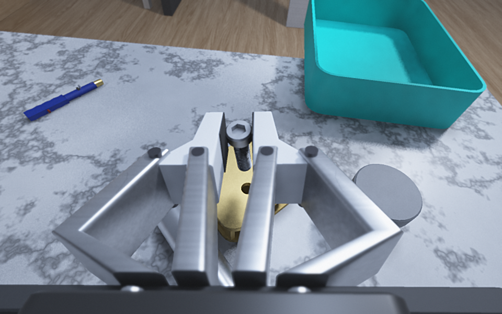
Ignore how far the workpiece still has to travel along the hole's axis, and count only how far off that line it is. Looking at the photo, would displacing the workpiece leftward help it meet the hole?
No
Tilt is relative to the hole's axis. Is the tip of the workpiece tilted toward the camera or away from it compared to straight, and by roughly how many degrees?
Away from the camera, 5°
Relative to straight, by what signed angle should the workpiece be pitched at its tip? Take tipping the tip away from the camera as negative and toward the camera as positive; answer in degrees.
+5°
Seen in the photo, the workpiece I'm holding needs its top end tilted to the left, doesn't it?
No
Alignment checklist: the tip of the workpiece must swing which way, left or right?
left
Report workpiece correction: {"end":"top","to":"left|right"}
{"end":"top","to":"right"}
